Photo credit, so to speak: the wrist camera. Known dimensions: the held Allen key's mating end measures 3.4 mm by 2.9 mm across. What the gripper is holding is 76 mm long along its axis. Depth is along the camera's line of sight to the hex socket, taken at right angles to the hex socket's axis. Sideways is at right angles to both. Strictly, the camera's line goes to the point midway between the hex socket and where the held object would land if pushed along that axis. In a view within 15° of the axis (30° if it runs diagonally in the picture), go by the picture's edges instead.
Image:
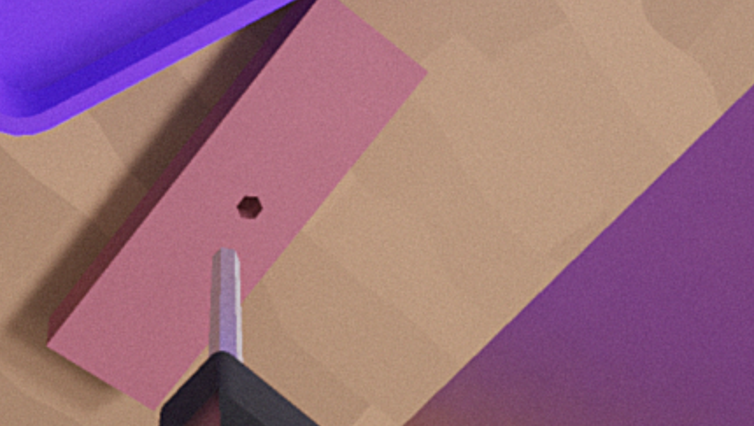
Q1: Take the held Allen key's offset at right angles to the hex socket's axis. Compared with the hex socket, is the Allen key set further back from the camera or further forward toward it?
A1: Further forward

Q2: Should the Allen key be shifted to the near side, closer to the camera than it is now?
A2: No

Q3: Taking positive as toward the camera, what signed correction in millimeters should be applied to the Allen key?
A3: -7 mm

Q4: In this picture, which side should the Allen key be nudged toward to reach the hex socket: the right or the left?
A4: It should be nudged toward the right.

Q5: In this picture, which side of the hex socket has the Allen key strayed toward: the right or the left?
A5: It has strayed toward the left.

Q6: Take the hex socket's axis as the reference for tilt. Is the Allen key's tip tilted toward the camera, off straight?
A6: No.

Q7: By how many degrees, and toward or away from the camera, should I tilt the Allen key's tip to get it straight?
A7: 4.7 degrees, toward the camera.

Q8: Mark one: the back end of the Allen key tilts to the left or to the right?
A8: left

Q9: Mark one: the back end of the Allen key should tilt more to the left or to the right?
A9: right

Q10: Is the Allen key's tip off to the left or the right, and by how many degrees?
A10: The right, 6.8°
